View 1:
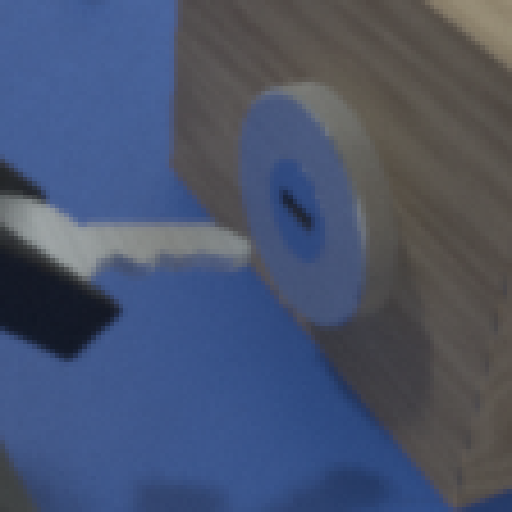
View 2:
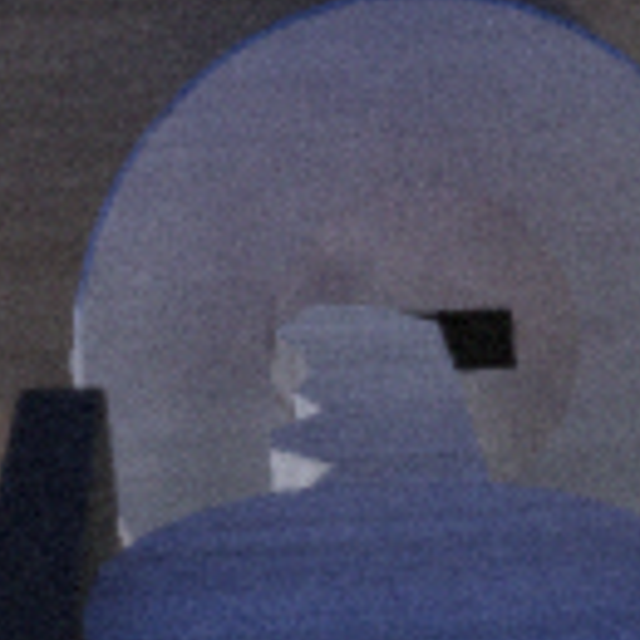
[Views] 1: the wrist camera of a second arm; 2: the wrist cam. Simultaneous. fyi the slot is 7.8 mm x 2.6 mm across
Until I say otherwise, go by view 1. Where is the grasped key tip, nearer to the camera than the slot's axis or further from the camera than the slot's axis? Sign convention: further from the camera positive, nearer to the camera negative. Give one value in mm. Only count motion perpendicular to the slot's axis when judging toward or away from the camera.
-2.1
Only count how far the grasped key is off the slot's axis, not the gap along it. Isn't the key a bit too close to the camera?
Yes
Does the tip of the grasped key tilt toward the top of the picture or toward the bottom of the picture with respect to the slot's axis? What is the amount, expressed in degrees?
13.4 degrees down
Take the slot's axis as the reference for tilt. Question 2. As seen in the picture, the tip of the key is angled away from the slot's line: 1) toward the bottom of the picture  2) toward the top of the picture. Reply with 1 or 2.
1
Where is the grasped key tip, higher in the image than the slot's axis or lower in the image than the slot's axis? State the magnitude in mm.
3.2 mm lower
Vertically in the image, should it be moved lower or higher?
Higher
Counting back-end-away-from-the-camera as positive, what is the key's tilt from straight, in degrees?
-8.0 degrees
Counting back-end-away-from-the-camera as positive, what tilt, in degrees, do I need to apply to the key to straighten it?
8.0 degrees
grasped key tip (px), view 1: (245,251)
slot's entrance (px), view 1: (296,210)
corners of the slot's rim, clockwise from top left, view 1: (281,184), (313,219), (311,236), (280,201)
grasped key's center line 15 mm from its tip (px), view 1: (134,252)
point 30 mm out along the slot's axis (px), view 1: (73,272)
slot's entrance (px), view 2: (424,342)
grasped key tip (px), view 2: (337,334)
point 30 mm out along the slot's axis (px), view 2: (446,381)
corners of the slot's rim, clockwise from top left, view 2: (333,317), (512,306), (516,367), (336,379)
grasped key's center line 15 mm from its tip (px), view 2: (364,466)
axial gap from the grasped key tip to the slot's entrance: 9.2 mm
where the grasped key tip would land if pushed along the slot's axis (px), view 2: (339,326)
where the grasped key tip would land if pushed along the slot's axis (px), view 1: (310,232)
